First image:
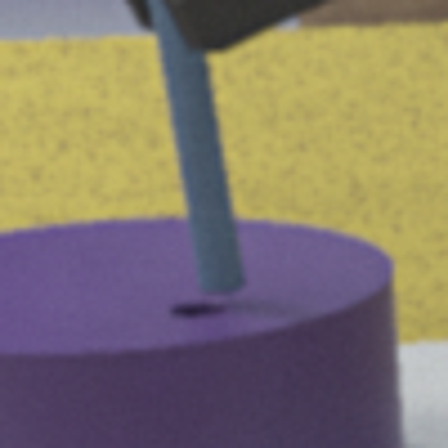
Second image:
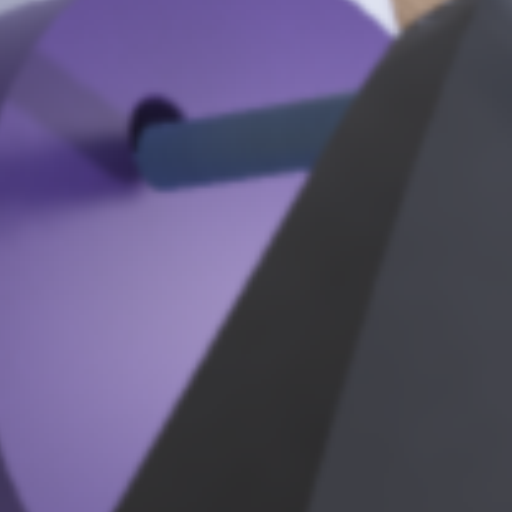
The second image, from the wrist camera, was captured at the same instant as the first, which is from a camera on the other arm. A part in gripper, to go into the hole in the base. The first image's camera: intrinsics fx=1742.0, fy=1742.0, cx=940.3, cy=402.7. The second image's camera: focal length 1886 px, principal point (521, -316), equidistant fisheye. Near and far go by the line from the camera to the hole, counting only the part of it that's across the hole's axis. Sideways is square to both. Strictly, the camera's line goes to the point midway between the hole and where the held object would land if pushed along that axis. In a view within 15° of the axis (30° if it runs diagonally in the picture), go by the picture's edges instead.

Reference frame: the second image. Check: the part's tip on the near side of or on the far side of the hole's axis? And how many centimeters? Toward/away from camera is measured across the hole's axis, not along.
0.32 cm to the near side
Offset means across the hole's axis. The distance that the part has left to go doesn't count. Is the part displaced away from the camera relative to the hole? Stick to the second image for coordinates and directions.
No
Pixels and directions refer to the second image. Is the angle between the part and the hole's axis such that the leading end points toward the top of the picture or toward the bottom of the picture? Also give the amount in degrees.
5° up
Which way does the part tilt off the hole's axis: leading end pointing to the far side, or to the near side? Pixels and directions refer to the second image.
near side
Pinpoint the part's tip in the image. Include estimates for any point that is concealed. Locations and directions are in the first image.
(223, 290)
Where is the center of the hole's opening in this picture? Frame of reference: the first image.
(199, 308)
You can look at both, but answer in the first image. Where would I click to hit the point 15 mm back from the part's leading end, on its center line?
(203, 174)
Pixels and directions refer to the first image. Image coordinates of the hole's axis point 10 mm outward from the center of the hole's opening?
(191, 232)
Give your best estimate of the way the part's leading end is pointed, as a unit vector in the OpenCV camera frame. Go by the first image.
[0.05, 0.96, 0.28]
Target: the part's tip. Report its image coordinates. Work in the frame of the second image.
(155, 159)
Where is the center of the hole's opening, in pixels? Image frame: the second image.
(161, 135)
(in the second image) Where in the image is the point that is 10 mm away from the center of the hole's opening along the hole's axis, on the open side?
(243, 112)
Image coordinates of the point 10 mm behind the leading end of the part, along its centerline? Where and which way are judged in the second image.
(246, 145)
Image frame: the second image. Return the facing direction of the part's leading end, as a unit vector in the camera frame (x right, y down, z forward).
[-0.84, 0.27, 0.47]
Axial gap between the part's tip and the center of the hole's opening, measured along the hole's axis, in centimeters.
0.17 cm
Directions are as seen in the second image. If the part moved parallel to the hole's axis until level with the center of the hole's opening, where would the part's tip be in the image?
(141, 163)
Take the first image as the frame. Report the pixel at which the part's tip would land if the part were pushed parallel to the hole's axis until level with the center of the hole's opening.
(224, 303)
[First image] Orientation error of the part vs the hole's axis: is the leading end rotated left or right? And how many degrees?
4° right
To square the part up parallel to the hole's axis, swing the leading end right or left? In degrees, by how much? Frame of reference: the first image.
4° left
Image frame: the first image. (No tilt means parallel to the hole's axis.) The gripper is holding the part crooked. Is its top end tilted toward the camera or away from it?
away
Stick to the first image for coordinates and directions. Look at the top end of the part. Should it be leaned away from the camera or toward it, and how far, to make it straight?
Toward the camera, 5 degrees
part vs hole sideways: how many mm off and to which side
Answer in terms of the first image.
3.1 mm, right
